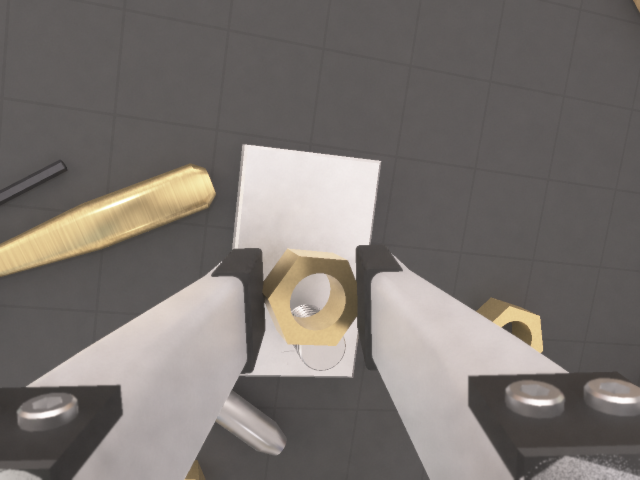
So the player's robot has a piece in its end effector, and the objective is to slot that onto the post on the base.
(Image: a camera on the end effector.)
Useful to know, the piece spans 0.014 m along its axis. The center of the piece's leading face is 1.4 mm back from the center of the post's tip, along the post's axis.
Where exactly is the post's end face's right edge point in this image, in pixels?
[344, 346]

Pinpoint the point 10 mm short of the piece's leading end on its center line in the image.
[314, 299]

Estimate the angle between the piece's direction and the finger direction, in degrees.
18

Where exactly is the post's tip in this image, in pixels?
[323, 348]

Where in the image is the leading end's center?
[304, 291]

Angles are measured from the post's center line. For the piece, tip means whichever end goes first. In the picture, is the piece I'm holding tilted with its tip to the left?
Yes

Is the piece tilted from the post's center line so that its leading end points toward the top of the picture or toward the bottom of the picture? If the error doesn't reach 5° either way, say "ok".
ok

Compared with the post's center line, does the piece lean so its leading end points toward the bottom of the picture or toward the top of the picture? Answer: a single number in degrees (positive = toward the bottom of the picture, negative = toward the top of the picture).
+1

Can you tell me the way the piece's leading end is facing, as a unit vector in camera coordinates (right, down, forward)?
[-0.30, -0.14, 0.94]

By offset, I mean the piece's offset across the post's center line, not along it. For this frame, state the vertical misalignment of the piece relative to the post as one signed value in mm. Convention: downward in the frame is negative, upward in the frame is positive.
+19.7 mm

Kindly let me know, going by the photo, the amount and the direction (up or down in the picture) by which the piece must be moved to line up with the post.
Down, 19.7 mm

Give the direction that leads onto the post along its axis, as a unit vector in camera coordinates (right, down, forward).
[-0.25, -0.15, 0.96]

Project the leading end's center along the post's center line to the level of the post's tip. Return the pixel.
[303, 290]

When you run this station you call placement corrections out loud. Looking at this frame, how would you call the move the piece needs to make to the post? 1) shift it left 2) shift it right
2

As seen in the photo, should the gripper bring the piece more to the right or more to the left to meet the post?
It should bring it more to the right.
